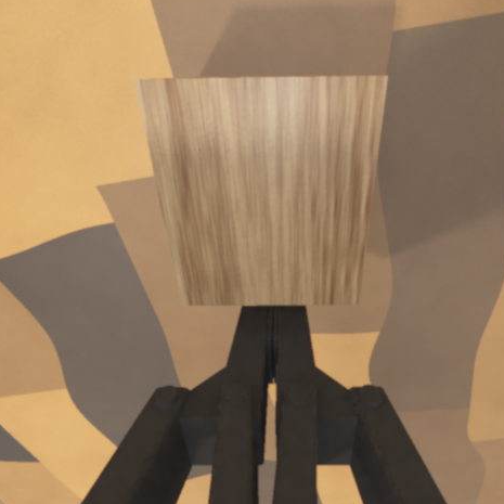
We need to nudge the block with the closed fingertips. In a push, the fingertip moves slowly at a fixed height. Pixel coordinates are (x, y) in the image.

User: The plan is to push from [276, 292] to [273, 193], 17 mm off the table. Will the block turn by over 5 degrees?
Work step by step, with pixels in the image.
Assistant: In the image, it goes mostly up.
The center of mass is at [270, 179]. Projected to the push's height, it's at [271, 171].
The push's line passes through the center of mass.
Pushing up, through the center of mass, slides it with almost no turn.
Answer: No.
